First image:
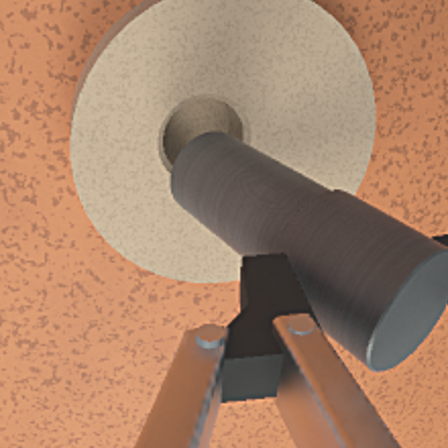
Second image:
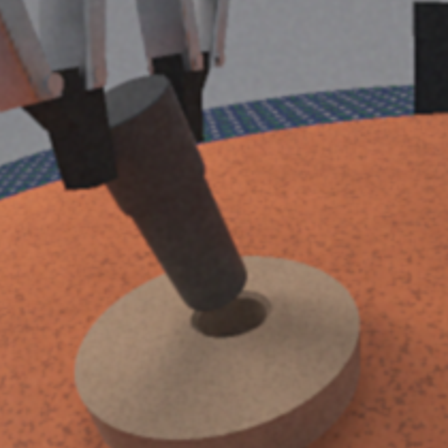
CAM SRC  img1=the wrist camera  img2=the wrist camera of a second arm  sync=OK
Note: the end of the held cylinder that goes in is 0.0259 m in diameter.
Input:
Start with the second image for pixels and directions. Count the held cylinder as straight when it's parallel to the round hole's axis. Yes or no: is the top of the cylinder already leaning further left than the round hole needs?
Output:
yes

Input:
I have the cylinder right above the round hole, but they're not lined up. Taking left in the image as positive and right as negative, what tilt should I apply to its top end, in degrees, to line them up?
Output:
-11.1°

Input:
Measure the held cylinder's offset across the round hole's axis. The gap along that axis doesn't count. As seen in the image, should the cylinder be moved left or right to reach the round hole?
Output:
Right

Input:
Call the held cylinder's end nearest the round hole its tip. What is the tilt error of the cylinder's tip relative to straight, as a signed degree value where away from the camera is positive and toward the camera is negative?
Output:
+15.3°

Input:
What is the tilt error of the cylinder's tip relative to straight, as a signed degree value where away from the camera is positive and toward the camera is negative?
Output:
+15.3°

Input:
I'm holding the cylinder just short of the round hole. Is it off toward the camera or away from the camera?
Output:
It's off away from the camera.

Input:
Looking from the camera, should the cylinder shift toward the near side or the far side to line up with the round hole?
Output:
Near side
